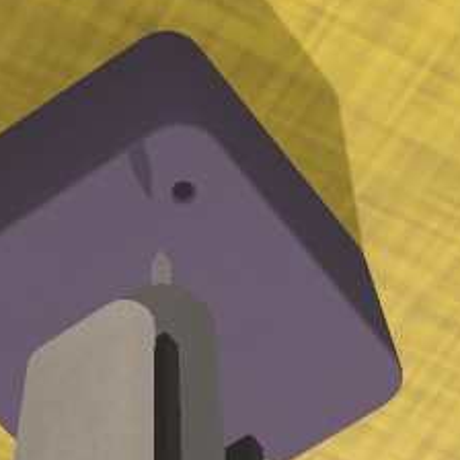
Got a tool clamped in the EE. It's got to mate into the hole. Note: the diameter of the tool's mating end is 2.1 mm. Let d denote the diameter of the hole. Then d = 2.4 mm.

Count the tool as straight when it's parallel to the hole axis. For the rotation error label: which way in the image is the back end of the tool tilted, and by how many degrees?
Left, 3°

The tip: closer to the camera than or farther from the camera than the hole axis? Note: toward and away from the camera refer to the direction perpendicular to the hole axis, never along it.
Farther

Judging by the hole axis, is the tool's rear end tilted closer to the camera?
Yes

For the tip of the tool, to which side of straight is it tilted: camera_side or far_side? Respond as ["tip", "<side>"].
["tip", "far_side"]

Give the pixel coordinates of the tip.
(160, 251)

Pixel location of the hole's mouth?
(183, 192)

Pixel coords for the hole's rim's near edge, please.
(182, 183)

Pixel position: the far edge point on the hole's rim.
(184, 201)

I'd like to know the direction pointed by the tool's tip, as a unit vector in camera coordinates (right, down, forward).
[0.00, -0.30, 0.95]

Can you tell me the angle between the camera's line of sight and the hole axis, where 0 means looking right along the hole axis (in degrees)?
33°

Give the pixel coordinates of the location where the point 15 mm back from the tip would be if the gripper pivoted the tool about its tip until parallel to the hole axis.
(169, 338)

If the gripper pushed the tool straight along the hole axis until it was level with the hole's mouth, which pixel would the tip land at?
(158, 230)
